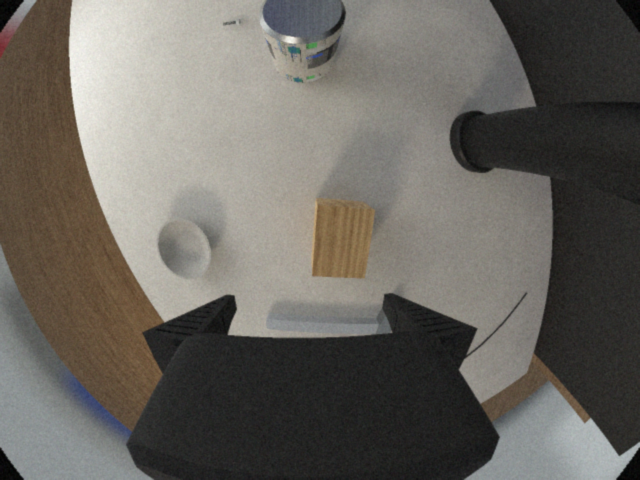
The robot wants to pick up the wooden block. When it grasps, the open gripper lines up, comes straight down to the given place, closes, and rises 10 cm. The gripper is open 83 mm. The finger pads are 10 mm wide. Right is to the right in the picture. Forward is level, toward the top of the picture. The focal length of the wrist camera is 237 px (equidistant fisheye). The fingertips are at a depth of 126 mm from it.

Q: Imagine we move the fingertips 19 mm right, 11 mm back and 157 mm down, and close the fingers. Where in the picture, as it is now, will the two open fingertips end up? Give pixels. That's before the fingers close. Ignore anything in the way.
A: (289, 237) and (359, 237)

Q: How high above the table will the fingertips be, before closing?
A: 25 mm

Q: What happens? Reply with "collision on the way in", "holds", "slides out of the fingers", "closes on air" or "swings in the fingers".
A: collision on the way in
